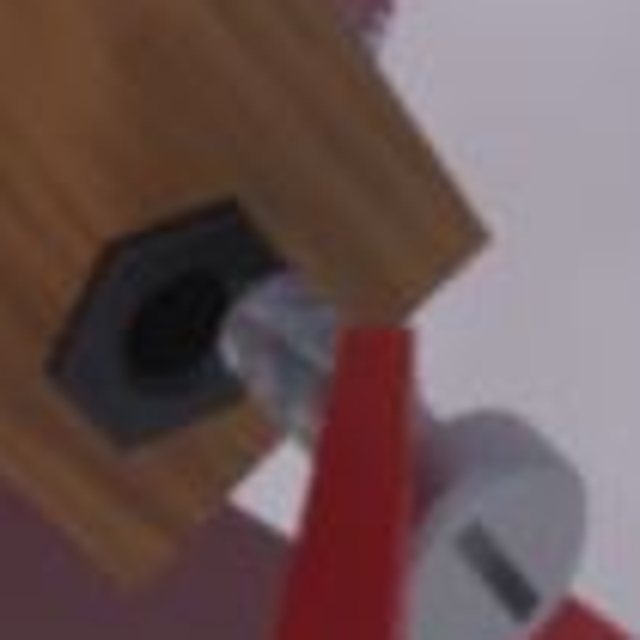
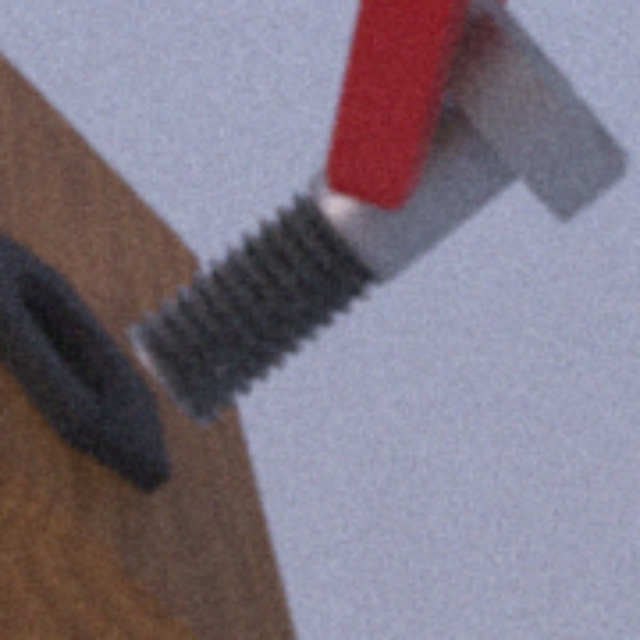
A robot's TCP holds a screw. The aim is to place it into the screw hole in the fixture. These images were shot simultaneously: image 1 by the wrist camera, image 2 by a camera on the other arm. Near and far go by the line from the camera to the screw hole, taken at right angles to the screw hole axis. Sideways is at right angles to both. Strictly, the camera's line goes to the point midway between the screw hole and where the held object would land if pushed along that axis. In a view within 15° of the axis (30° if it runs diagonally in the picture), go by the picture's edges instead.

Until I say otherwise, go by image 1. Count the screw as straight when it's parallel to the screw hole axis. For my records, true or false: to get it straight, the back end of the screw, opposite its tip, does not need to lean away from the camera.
False
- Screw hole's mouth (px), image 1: [185, 334]
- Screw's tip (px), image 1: [268, 323]
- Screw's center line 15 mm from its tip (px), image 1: [374, 438]
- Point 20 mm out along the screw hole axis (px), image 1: [322, 509]
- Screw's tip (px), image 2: [165, 378]
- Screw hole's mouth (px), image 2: [73, 340]
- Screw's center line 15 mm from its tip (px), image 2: [360, 221]
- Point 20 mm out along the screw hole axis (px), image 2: [328, 130]
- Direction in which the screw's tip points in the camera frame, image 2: [-0.76, 0.63, 0.14]
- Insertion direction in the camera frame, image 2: [-0.75, 0.63, 0.20]
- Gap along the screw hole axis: 2.9 mm
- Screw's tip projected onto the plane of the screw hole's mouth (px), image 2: [129, 408]
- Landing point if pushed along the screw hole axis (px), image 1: [249, 301]
